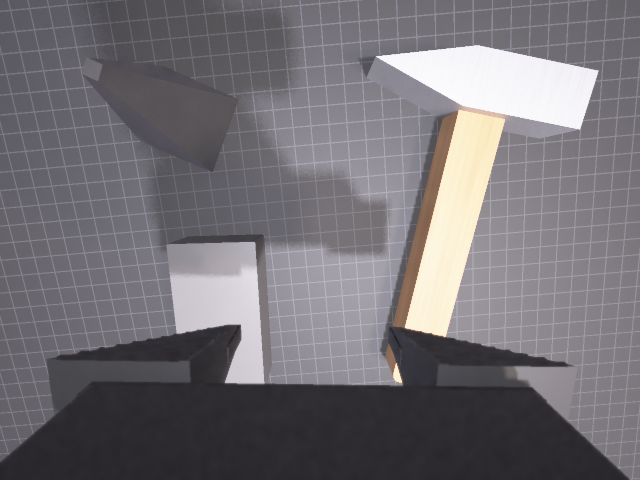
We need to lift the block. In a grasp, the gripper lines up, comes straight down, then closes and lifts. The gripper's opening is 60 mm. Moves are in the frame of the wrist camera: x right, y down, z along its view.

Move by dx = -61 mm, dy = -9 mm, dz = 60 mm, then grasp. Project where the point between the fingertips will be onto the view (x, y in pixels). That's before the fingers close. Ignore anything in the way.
(216, 286)

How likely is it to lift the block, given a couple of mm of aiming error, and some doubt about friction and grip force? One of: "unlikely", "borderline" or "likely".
borderline

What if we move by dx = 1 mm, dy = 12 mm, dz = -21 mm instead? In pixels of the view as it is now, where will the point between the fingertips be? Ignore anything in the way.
(317, 388)

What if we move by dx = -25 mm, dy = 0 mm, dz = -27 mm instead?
(235, 359)

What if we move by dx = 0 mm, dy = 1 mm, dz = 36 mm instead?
(316, 314)

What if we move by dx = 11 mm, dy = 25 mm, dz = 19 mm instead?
(340, 374)
